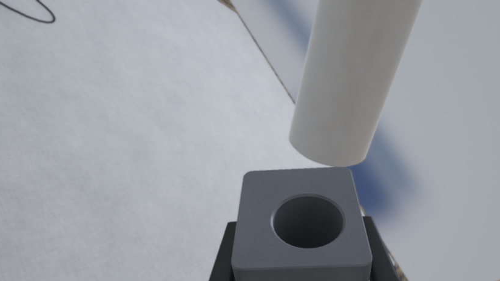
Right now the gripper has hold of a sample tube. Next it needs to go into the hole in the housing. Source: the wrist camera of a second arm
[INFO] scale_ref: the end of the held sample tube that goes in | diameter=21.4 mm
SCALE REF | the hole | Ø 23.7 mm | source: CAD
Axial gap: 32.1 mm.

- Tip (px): (326, 146)
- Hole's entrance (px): (307, 218)
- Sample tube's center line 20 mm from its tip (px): (347, 75)
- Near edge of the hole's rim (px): (307, 247)
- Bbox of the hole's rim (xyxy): [272, 194, 343, 246]
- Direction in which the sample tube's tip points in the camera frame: [-0.18, 0.82, 0.54]
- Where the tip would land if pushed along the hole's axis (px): (324, 226)
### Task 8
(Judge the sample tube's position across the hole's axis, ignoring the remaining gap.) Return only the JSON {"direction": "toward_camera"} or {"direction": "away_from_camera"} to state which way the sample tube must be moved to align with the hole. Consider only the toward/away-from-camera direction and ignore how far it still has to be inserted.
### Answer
{"direction": "away_from_camera"}
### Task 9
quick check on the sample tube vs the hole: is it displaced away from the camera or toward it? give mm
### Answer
toward the camera, 4 mm
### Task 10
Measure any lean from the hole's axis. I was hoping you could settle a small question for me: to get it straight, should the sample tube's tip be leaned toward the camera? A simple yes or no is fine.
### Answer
No
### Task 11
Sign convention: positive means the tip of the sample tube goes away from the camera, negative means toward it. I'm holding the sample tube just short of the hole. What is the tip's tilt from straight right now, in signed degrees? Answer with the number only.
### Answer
-6
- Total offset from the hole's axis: 7 mm
